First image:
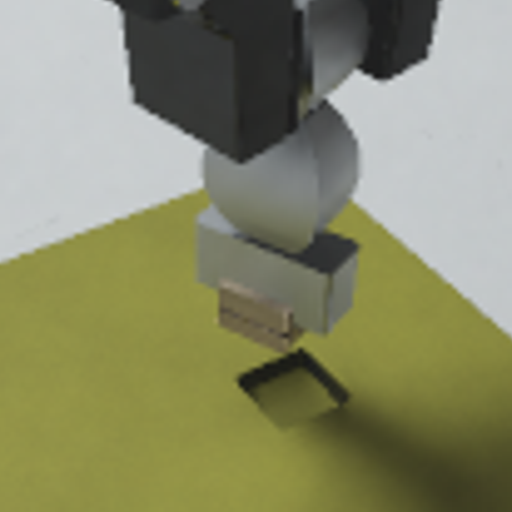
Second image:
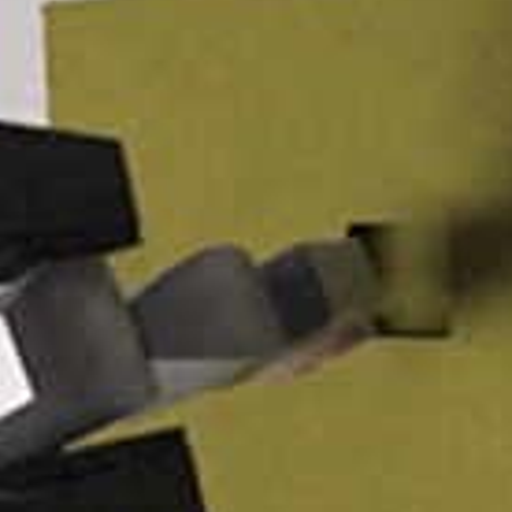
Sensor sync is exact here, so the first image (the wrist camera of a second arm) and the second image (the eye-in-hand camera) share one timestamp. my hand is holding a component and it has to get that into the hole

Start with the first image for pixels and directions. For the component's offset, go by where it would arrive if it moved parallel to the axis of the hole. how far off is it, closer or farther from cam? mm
farther, 2 mm
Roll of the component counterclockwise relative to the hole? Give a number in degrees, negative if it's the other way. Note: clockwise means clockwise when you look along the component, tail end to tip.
+25
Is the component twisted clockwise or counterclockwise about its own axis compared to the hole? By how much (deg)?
counterclockwise, 25°
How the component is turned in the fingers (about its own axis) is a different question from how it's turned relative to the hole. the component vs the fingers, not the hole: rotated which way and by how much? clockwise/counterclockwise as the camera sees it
counterclockwise, 11°
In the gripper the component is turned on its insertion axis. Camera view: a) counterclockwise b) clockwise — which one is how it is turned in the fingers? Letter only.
a
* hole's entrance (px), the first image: [292, 387]
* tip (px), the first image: [271, 319]
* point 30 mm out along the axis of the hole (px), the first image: [302, 240]
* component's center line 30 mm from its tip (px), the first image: [281, 155]
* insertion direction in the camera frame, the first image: [0.03, 0.71, 0.71]
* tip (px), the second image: [317, 308]
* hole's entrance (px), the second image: [398, 279]
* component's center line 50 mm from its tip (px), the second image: [26, 365]
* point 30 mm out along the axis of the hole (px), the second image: [265, 310]
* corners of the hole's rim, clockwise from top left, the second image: [345, 222], [449, 221], [453, 339], [349, 335]
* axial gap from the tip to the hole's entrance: 13 mm
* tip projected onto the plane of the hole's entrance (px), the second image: [370, 295]
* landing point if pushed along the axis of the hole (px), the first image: [268, 377]
